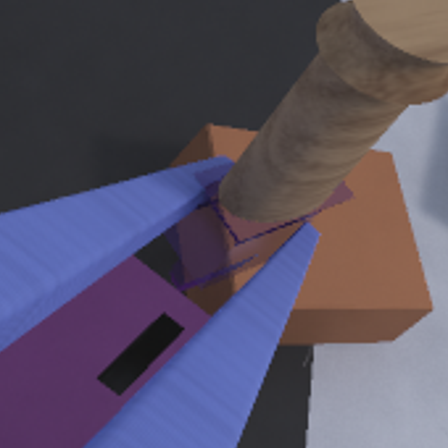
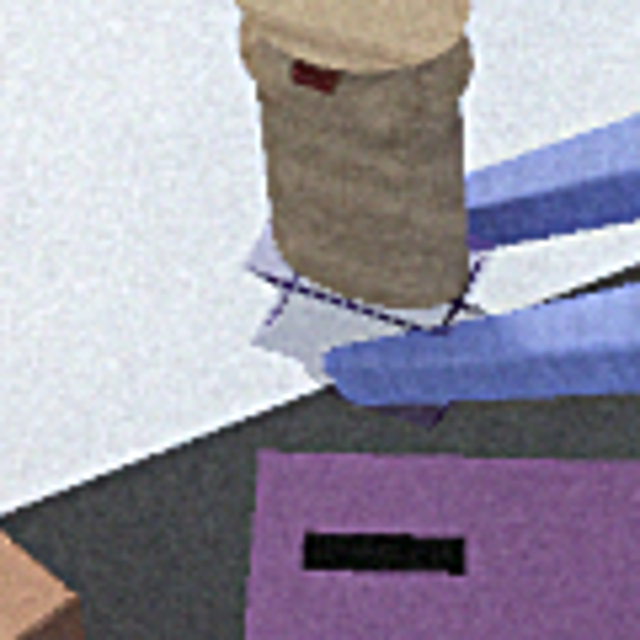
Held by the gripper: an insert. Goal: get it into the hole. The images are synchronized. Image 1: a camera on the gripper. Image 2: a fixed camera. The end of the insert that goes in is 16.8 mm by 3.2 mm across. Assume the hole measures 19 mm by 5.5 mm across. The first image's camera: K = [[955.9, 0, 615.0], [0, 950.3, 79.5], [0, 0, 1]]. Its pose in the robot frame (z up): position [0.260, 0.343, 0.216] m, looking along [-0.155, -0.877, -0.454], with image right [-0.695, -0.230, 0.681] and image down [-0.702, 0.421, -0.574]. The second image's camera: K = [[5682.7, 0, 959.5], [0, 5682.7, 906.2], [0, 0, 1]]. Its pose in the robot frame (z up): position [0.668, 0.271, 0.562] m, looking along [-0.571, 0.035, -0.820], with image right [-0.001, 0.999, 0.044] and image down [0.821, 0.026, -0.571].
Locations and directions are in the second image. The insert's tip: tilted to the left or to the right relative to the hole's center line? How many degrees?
0°
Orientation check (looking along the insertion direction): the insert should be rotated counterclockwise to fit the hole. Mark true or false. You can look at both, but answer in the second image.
True
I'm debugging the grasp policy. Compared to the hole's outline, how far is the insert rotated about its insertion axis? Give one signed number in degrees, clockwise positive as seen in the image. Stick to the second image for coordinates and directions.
20°
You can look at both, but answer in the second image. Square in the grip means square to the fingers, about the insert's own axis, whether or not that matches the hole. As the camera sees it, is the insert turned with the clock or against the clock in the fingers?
with
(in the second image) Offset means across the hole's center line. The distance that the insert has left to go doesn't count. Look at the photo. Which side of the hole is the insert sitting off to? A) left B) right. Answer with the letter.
B
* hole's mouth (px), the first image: [142, 352]
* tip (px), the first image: [206, 274]
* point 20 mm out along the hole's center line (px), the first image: [187, 298]
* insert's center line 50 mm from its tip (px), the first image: [350, 99]
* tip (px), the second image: [381, 403]
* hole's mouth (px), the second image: [384, 553]
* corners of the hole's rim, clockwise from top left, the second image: [303, 531], [467, 536], [465, 575], [300, 570]
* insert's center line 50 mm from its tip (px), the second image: [360, 121]
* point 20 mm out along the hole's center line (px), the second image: [376, 453]
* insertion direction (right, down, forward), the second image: [-0.04, 0.51, 0.86]
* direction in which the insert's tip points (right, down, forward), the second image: [-0.04, 0.51, 0.86]
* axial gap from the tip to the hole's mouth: 29.5 mm
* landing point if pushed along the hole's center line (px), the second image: [392, 552]
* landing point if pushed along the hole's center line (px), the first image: [139, 356]
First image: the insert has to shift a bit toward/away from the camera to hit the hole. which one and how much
away, 1.0 mm
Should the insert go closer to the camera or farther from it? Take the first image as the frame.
Farther
